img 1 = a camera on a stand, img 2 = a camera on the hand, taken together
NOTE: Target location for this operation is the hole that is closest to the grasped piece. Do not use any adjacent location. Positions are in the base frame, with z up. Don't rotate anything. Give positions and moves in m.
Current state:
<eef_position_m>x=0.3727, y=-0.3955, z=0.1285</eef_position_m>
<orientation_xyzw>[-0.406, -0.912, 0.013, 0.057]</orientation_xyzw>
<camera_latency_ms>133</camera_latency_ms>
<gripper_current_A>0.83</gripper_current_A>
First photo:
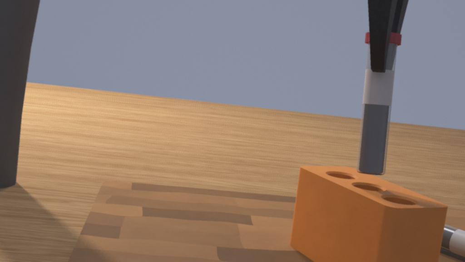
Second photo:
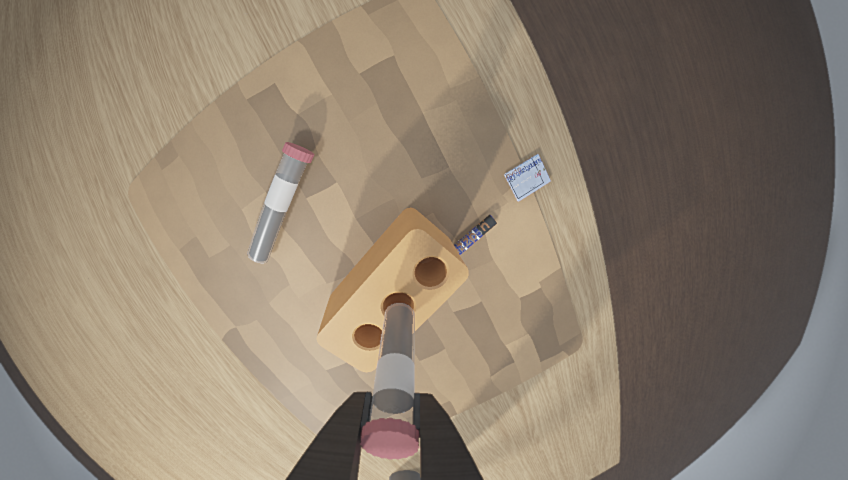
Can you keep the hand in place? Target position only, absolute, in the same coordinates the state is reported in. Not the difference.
x=0.3727, y=-0.3955, z=0.1285
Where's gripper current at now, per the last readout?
0.83 A
